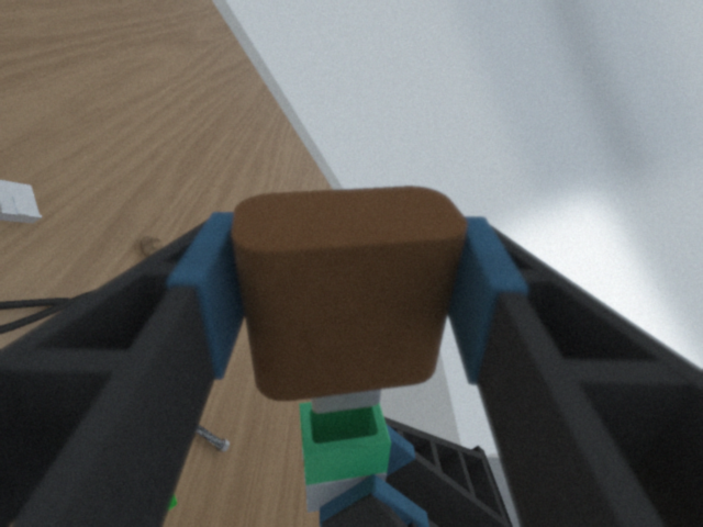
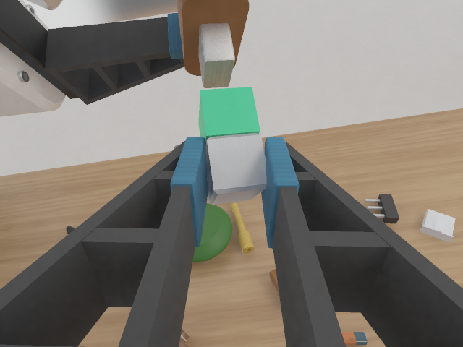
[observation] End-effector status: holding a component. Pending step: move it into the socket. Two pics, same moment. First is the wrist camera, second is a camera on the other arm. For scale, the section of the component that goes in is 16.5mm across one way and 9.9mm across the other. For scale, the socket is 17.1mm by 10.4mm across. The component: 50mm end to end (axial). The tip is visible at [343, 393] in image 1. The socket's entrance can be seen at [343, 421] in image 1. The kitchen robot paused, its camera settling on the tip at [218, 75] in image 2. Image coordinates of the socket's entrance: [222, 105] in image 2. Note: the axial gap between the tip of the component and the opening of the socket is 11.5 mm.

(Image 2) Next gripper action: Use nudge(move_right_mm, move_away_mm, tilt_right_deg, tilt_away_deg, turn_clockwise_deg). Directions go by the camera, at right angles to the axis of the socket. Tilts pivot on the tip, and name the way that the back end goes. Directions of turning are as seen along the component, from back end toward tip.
nudge(-0.2, 0.0, 0, 0, 0)
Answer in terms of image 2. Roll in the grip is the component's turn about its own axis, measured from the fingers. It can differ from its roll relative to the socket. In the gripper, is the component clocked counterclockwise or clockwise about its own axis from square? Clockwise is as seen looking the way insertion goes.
Counterclockwise
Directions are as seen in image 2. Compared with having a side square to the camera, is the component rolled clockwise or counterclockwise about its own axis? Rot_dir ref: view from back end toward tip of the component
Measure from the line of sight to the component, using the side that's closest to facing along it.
Counterclockwise
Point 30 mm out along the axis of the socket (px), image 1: [345, 340]
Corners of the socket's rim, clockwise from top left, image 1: [308, 408], [370, 400], [379, 434], [312, 444]
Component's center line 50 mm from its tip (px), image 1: [349, 215]
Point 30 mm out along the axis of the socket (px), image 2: [210, 29]
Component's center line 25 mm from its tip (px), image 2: [208, 14]
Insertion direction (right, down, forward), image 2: [0.14, 0.96, -0.24]
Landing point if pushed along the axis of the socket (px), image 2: [222, 105]
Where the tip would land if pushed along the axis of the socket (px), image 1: [343, 421]
